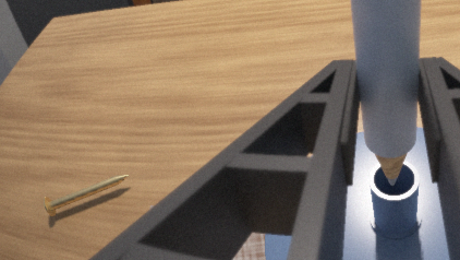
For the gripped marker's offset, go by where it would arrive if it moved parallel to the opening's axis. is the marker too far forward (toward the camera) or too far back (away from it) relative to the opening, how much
too far forward, 8.6 mm

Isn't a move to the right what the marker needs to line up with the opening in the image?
Yes

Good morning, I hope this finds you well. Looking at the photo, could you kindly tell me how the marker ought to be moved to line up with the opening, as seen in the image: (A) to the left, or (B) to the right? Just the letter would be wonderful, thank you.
B
